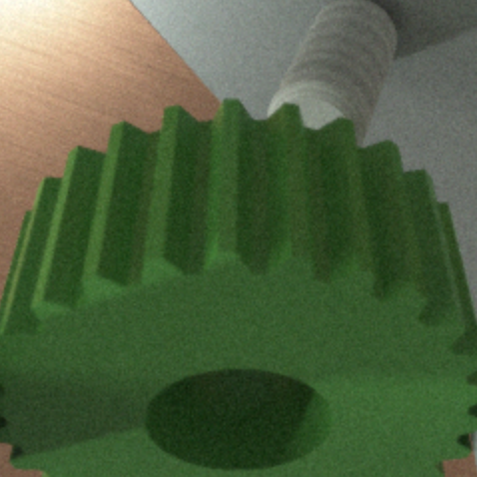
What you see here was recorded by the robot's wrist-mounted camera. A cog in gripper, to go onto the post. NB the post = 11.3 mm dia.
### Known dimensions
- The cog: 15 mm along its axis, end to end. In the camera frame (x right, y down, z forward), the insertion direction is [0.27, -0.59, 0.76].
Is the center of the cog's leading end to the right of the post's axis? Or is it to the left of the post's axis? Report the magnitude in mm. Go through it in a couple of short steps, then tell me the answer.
Leading end at (241, 271), post at (312, 131)
Gap along the axis ≈ 22.8 mm
Pushed straight on, it lands at (303, 133)
Its miss has a component of 7.8 px left
Scale that way ≈ 9.07 px/mm
Offset = 7.8 / 9.07 = 0.9 mm
Answer: left, 0.9 mm
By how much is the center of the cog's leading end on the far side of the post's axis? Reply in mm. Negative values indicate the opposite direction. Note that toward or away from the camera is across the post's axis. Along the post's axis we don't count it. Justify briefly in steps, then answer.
Leading end at (241, 271), post at (312, 131)
Gap along the axis ≈ 22.8 mm
Pushed straight on, it lands at (303, 133)
Its miss has a component of 5.6 px to the far side
Scale that way ≈ 7.33 px/mm
Offset = 5.6 / 7.33 = 0.8 mm
Answer: 0.8
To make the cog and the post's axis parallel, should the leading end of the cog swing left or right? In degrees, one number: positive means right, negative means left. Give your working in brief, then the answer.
Leading end at (241, 271)
10 mm back along its center line: (239, 364)
If it were straight, that would be at (203, 354)
The difference has a component of 37.5 px right
At about 12.35 px/mm, that's 37.5 / 12.35 = 3.0 mm
Its tail end leans asin(3.0 / 10) = 17° that way, so its leading end points left
Answer: 17
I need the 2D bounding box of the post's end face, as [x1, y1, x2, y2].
[275, 97, 351, 163]
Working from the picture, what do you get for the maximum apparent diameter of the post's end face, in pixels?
78 px
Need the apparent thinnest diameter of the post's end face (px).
63 px
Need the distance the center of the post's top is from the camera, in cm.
9.2 cm
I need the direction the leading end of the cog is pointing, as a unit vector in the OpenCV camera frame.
[-0.02, -0.68, 0.73]
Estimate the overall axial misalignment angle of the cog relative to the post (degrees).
18°
